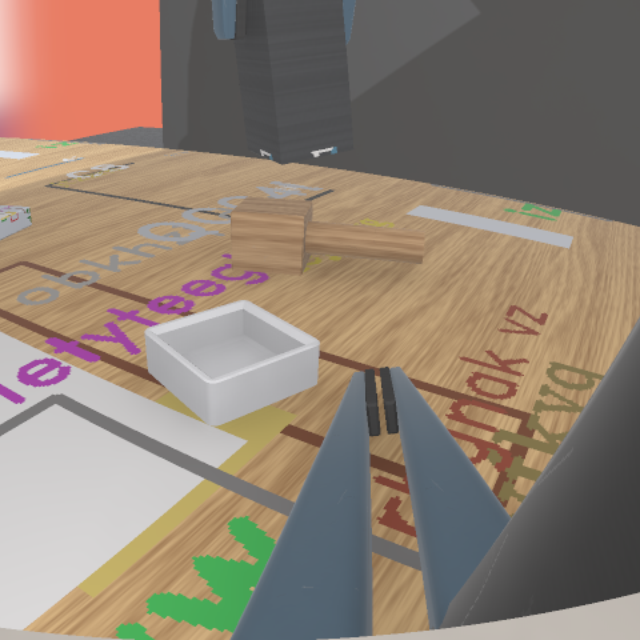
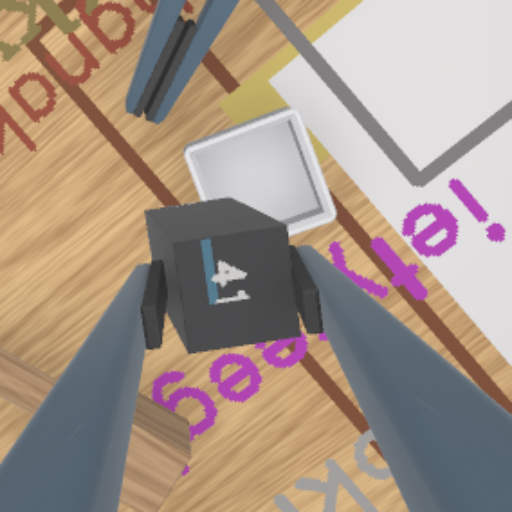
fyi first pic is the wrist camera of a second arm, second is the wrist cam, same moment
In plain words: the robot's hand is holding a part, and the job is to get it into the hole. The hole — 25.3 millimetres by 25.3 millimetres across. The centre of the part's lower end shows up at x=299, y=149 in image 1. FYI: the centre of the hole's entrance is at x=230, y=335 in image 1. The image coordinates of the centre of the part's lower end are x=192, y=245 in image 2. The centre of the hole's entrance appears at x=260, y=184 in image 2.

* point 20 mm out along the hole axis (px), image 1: x=228, y=253
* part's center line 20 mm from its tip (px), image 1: x=290, y=62
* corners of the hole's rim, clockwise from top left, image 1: x=156, y=329, x=242, y=304, x=307, y=340, x=214, y=374
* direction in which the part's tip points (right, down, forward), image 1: [0.11, 0.86, 0.50]
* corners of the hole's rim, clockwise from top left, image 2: x=195, y=155, x=291, y=119, x=325, y=213, x=229, y=246
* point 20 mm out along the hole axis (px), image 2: x=270, y=196
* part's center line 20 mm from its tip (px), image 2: x=212, y=264
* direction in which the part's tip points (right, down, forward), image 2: [-0.01, -0.10, 0.99]
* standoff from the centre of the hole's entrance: 40.9 mm
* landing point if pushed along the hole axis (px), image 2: x=187, y=211
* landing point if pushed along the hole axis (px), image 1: x=294, y=313
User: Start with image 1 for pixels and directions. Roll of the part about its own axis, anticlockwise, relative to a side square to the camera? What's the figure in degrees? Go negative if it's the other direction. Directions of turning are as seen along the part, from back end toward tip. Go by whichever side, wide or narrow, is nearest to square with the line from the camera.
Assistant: +27
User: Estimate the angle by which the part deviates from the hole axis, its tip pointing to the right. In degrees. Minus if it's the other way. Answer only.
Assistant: +7
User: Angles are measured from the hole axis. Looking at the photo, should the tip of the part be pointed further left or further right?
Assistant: It should be pointed further left.
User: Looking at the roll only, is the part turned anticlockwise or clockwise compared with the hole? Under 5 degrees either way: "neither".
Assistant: clockwise
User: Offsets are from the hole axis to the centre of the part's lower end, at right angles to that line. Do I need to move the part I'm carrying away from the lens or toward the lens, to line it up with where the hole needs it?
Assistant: I need to move it toward the lens.
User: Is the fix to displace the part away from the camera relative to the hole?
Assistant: No
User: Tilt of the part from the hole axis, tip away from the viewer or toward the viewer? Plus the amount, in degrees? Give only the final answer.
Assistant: 5 degrees away
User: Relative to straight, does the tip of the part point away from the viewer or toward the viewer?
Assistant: away
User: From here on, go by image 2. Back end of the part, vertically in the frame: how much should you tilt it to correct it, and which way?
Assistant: 3°, down
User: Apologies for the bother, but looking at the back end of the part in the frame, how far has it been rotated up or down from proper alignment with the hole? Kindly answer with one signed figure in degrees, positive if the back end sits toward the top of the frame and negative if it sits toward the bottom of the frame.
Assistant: +3°
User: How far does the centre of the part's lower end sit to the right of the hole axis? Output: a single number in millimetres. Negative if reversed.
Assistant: -18.2
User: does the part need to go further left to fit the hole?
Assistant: no
